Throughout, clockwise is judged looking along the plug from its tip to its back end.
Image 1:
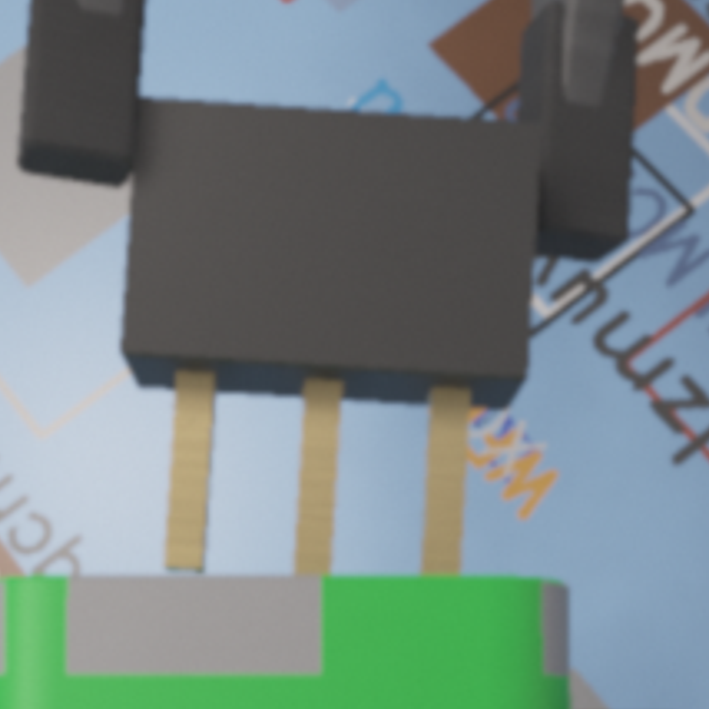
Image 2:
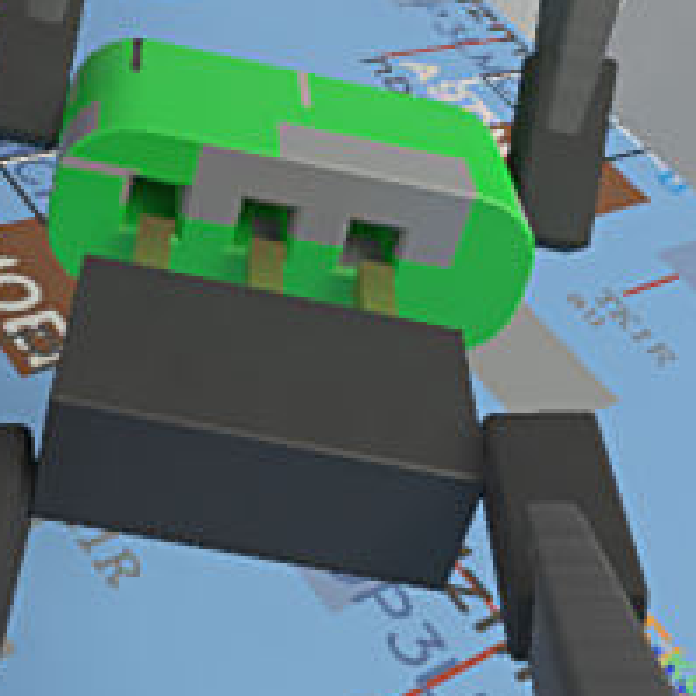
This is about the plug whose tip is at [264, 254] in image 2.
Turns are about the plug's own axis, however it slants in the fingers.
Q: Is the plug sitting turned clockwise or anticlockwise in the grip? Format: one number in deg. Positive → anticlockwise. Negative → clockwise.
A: 15
